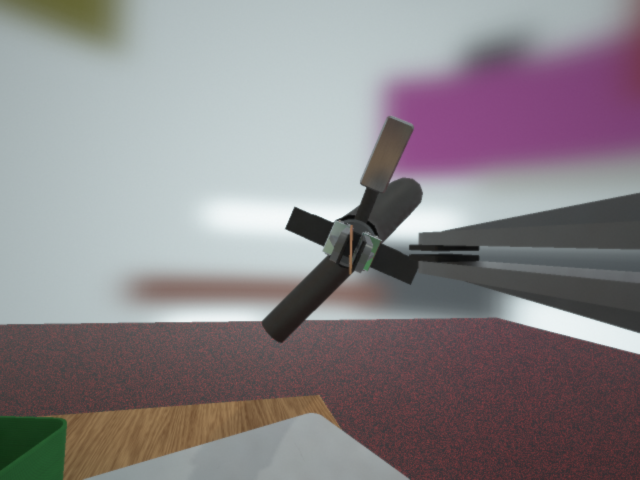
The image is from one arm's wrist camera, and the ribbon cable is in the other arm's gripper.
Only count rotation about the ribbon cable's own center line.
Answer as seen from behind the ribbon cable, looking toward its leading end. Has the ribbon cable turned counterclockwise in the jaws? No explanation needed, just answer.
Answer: no
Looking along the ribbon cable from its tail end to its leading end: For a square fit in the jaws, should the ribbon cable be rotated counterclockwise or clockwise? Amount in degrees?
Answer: counterclockwise, 23 degrees
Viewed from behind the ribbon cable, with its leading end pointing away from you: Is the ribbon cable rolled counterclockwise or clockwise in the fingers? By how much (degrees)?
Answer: clockwise, 23 degrees
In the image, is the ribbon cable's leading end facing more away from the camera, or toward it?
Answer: toward
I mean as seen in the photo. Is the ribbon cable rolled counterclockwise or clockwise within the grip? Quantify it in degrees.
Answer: counterclockwise, 23 degrees
